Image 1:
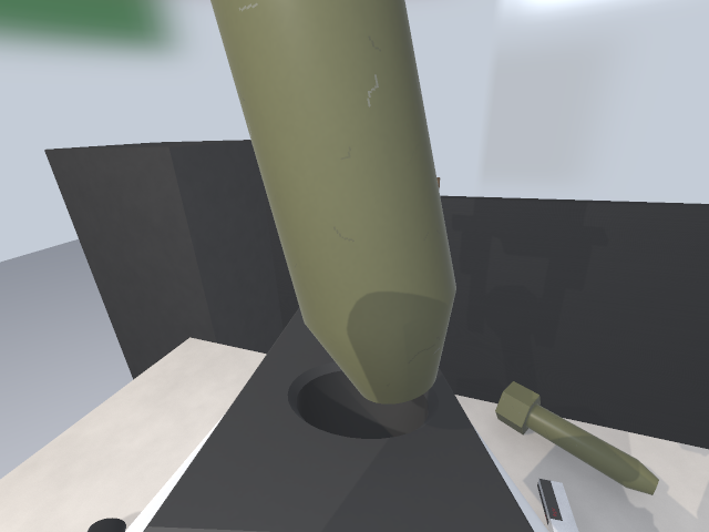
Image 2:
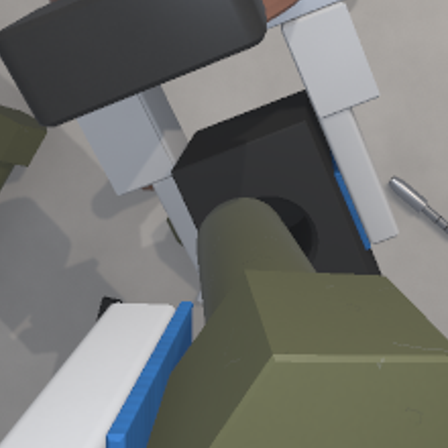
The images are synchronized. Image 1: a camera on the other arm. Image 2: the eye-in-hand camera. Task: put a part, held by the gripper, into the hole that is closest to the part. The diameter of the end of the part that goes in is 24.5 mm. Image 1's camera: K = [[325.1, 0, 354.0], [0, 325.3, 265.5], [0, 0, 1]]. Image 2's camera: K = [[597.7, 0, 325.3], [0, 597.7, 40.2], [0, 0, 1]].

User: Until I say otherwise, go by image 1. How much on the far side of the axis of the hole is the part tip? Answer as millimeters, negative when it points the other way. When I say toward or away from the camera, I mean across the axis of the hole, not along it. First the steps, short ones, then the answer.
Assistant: Image 1: leading end at (396, 378), hole at (362, 390)
Image 2: leading end at (236, 228), hole at (269, 242)
Let g be the gap along the axis, d the offset away from image 1's camera, and s the offset to the right in image 1
s ≈ 6.2 mm
In image 1 it looks 2.3 mm out along the axis: 0.88 g + 0.47 d - 0.02 s = 2.3
In image 2 it looks -2.9 mm out along the axis: 0.47 g + 0.81 d + 0.36 s = -2.9
Solving: g = 8.9 mm, d = -11.5 mm
So: -11.5
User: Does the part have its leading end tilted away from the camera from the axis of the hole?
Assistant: yes
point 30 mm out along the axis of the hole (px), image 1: (369, 248)
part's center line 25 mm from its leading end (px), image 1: (362, 235)
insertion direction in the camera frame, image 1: [-0.04, 0.99, 0.12]
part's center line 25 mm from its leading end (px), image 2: (246, 254)
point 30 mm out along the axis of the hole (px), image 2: (261, 297)
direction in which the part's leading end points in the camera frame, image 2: [-0.25, 0.03, 0.97]
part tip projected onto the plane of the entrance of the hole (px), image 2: (239, 214)
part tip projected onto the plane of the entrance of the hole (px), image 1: (393, 427)
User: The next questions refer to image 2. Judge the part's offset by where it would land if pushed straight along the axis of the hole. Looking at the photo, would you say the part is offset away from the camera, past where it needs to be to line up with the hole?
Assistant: No
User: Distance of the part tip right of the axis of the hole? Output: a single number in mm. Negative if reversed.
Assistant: -10.8
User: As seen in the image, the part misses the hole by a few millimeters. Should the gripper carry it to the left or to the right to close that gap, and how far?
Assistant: To the right, 10.8 mm
